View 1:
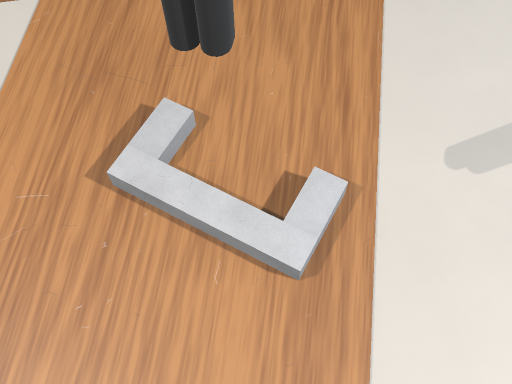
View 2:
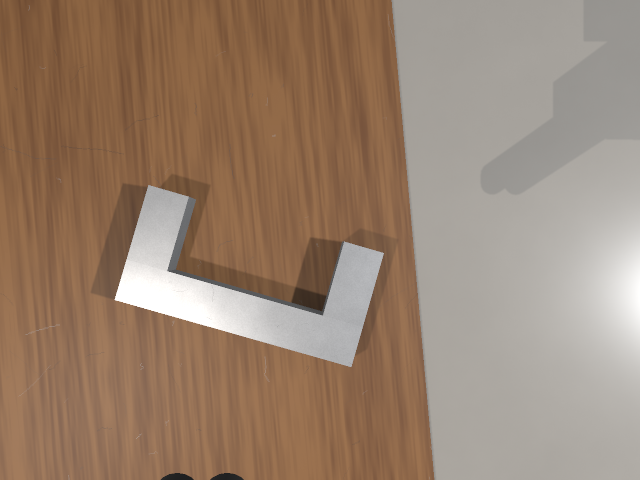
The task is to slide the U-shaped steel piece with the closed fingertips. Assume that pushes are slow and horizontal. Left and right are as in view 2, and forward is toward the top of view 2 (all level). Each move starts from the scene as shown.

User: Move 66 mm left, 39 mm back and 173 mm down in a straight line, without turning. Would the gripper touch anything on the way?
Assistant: No

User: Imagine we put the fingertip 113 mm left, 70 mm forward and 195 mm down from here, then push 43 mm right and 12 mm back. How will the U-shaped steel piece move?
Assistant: It slides along with almost no turn.

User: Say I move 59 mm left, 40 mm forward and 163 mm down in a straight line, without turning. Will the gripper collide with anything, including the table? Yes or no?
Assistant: No

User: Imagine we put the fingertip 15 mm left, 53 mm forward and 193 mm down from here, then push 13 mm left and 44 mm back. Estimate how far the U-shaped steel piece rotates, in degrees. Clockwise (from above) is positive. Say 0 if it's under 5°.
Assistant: -16

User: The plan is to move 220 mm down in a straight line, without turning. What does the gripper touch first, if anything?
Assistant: The U-shaped steel piece

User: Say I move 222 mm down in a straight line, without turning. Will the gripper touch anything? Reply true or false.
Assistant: true

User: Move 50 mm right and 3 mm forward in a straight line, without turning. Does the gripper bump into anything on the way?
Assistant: No.

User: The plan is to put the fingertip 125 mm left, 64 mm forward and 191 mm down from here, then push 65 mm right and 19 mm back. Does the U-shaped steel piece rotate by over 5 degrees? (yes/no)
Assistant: no

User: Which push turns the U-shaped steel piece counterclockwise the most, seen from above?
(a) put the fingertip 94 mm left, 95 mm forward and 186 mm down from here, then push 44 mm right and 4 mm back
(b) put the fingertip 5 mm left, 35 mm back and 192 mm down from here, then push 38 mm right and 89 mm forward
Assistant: (b)
